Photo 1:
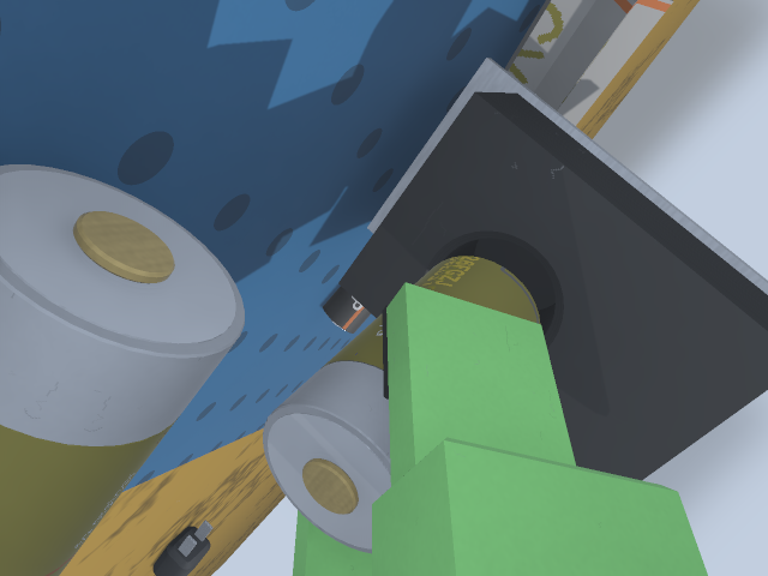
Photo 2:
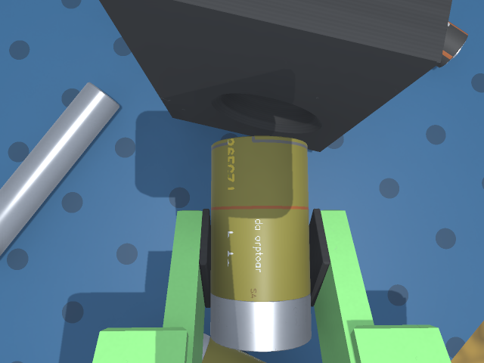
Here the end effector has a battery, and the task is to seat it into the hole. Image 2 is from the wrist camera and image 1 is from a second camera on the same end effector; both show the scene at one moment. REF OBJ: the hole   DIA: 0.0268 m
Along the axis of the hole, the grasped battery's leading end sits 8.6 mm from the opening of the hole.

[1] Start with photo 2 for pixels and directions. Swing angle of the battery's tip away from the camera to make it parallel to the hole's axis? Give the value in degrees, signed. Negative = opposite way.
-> -0.4
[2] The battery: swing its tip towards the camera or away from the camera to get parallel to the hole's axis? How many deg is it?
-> Towards, 0.4°
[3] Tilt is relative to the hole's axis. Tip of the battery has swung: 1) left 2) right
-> 1
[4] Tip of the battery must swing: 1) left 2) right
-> 2
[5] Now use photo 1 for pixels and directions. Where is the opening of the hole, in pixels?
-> [489, 301]
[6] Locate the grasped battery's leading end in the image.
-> [477, 314]
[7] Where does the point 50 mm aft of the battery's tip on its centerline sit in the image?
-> [332, 483]
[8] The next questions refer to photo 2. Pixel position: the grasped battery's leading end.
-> [259, 145]
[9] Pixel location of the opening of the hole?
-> [265, 115]
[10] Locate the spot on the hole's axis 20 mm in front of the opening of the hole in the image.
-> [249, 186]
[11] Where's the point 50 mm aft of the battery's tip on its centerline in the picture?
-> [260, 335]
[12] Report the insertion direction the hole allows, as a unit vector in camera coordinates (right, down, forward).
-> [0.23, -0.97, 0.09]
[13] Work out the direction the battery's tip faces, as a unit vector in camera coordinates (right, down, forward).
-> [0.00, -0.99, 0.10]
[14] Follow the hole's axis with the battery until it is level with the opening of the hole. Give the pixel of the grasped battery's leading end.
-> [265, 115]
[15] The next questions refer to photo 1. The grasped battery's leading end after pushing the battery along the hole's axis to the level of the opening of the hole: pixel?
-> [488, 301]
